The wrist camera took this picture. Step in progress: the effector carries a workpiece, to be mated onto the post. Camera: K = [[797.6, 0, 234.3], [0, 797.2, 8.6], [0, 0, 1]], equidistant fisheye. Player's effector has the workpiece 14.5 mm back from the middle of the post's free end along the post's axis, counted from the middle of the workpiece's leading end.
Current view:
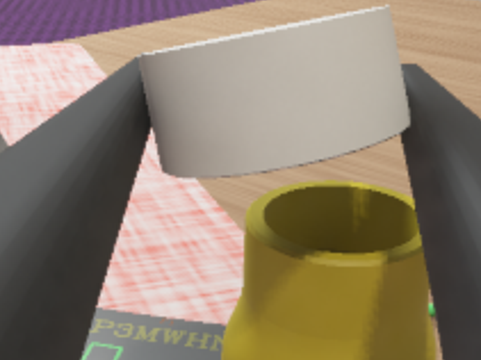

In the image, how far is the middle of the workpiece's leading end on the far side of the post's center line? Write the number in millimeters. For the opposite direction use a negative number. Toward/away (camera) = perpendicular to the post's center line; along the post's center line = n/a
-9

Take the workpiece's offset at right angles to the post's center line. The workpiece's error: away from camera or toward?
Toward the camera.
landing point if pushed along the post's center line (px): [280, 238]

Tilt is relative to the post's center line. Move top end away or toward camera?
toward

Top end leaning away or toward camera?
away
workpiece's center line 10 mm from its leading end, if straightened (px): [289, 76]
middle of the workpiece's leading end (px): [286, 145]
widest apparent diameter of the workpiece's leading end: 252 px
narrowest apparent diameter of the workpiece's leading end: 41 px
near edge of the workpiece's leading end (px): [271, 172]
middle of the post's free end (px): [342, 216]
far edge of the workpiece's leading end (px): [296, 125]
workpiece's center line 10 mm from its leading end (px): [272, 74]
